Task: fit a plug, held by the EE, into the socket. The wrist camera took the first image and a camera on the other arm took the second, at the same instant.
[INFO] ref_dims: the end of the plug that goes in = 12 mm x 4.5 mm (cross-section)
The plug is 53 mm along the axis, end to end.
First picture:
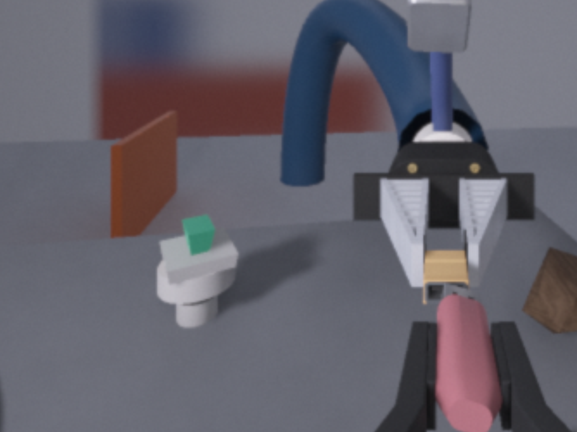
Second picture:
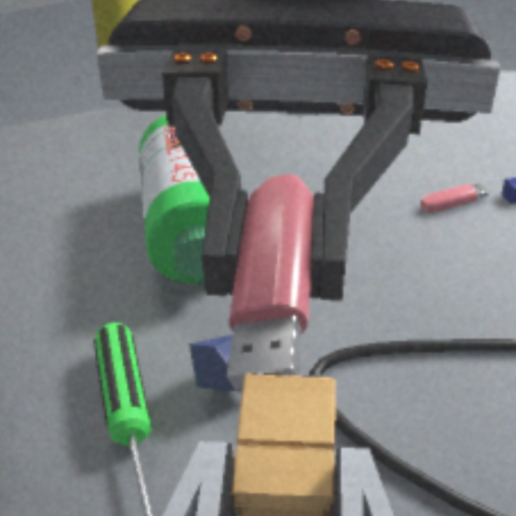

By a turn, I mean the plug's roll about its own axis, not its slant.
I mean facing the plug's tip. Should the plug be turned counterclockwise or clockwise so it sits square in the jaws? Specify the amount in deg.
clockwise, 17°
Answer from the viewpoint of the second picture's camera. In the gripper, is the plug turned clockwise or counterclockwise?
counterclockwise
